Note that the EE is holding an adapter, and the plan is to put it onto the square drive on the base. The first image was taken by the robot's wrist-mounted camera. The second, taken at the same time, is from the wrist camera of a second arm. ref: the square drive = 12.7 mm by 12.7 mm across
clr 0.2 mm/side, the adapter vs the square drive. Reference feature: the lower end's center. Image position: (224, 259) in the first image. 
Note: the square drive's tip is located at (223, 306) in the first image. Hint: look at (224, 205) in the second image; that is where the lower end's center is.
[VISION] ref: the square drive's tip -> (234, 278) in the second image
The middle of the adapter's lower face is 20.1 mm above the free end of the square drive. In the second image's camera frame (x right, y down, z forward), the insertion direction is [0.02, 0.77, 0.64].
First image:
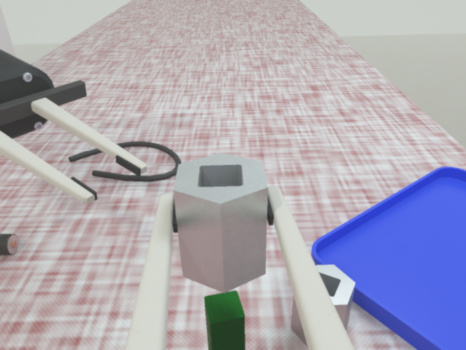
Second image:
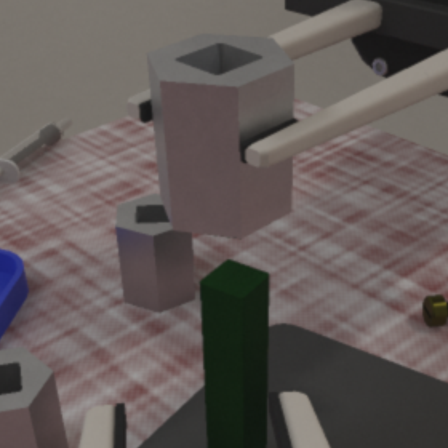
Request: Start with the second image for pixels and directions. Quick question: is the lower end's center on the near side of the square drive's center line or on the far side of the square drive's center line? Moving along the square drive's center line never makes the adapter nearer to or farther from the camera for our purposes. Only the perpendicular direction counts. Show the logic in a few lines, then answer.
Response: The second image: lower end at (224, 205), square drive at (234, 278)
The first image: lower end at (224, 259), square drive at (223, 306)
Let g be the gap along the axis, d the offset away from the second image's camera, and s the offset to the right in the second image
s ≈ -2.0 mm
In the second image it looks 16.3 mm out along the axis: 0.83 g + 0.55 d = 16.3
In the first image it looks 14.8 mm out along the axis: 0.66 g - 0.53 d - 0.53 s = 14.8
Solving: g = 20.2 mm, d = -0.8 mm
Answer: near side
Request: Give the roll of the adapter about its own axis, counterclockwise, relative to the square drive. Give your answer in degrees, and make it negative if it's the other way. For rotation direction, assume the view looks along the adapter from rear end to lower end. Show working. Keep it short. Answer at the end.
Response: Across its lower end, its midline runs from (176, 229) to (269, 182)
Matched to the square drive, that would run from (186, 233) to (259, 178)
So it's rolled about 12° clockwise
Answer: -12
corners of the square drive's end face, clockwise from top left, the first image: (203, 296), (236, 289), (245, 316), (209, 323)
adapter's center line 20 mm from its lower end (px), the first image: (222, 210)
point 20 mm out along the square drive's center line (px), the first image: (221, 264)
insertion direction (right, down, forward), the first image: [0.02, 0.86, 0.51]
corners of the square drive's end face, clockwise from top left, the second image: (197, 282), (227, 258), (271, 273), (242, 298)
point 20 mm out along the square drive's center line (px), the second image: (233, 203)
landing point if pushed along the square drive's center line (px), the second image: (226, 280)
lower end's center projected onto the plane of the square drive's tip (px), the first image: (226, 301)
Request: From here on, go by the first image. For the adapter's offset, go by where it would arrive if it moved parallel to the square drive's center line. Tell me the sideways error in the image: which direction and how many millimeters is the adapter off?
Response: Right, 0.8 mm
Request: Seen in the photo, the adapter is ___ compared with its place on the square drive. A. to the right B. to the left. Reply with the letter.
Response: A
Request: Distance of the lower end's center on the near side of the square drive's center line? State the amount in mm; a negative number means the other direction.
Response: -2.0
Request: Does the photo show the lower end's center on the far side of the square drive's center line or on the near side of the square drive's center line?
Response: far side
